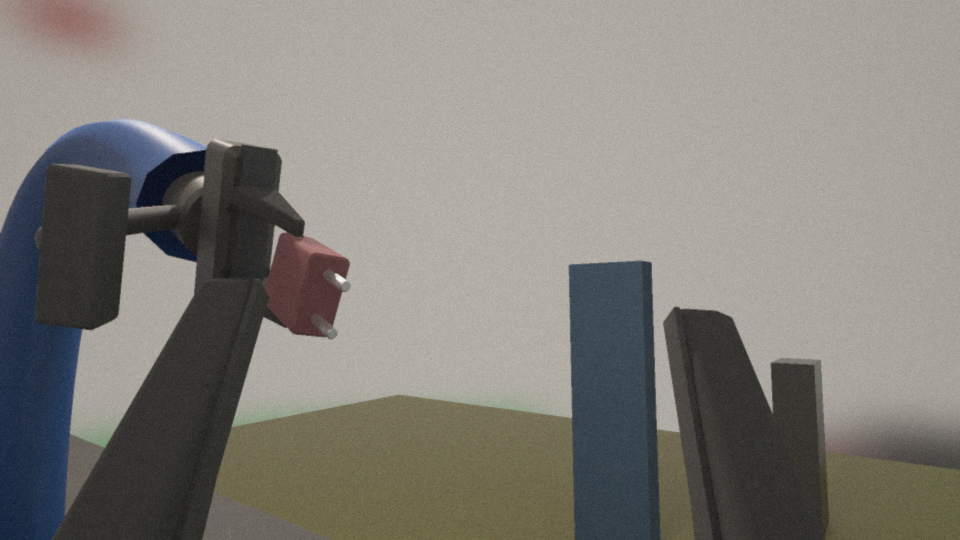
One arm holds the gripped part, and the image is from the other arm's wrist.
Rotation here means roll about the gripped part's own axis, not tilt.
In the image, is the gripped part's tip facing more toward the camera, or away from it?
Toward
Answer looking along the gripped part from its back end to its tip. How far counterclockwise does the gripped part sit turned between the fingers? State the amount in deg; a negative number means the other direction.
8
